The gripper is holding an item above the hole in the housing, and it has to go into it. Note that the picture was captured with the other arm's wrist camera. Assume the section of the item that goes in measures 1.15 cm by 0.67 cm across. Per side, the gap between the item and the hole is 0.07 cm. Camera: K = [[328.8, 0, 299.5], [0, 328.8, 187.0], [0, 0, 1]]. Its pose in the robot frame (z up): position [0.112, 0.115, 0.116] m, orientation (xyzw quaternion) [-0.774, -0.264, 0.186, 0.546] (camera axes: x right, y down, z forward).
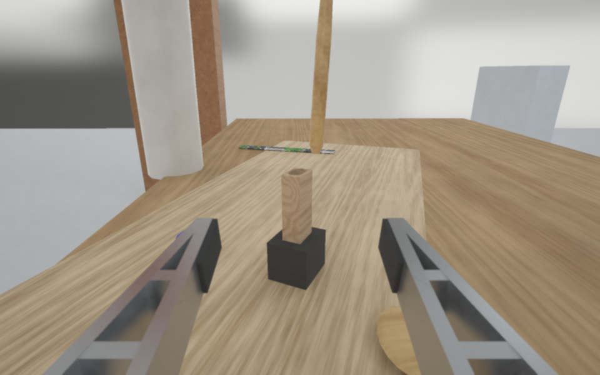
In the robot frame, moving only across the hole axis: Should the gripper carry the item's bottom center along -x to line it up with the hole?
yes
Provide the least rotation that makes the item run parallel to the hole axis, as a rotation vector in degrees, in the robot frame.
[4, -1, 0]
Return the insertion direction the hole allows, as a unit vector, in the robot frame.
[0.00, 0.00, -1.00]
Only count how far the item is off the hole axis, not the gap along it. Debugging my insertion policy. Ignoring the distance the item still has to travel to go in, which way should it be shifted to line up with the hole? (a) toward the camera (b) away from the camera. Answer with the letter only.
b
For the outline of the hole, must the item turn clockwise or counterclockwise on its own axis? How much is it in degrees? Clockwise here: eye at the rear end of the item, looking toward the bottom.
clockwise, 27.5°
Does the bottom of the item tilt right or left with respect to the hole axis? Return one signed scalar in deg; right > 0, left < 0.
-3.1
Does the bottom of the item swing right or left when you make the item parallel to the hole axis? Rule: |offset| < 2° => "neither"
right
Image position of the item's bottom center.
(315, 152)
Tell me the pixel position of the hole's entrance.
(297, 171)
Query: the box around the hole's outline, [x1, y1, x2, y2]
[287, 168, 306, 175]
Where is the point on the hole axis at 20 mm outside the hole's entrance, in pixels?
(297, 135)
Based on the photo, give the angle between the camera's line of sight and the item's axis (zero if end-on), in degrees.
78.8°
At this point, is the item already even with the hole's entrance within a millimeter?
no
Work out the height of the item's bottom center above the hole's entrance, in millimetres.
12.6 mm
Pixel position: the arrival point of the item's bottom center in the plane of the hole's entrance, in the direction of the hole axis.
(315, 176)
